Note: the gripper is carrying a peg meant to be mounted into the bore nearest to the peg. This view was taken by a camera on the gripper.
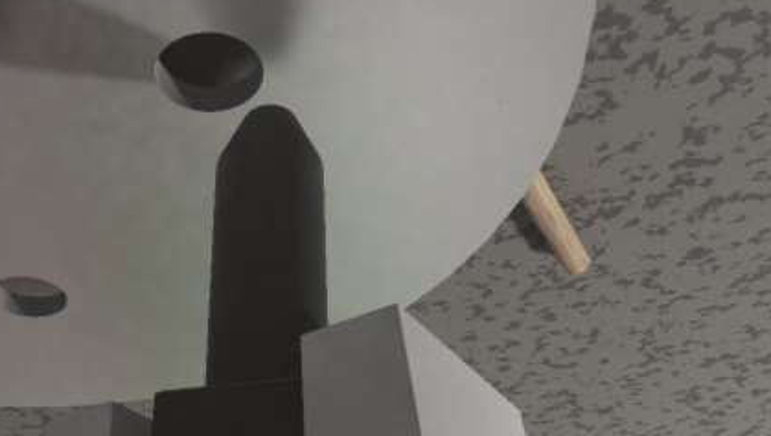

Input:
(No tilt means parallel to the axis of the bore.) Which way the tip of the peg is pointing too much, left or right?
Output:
It points too much to the right.
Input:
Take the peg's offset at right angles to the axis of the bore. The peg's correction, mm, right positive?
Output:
-7 mm
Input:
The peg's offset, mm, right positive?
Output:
7 mm
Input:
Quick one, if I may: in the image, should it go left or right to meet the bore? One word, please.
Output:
left
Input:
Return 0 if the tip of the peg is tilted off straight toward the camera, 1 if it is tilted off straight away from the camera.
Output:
1
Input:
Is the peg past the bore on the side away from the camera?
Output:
Yes
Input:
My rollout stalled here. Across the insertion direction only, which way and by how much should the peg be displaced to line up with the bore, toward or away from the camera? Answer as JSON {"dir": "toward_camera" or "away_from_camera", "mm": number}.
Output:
{"dir": "toward_camera", "mm": 2}
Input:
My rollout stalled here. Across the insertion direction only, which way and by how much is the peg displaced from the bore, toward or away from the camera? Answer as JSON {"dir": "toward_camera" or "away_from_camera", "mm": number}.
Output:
{"dir": "away_from_camera", "mm": 2}
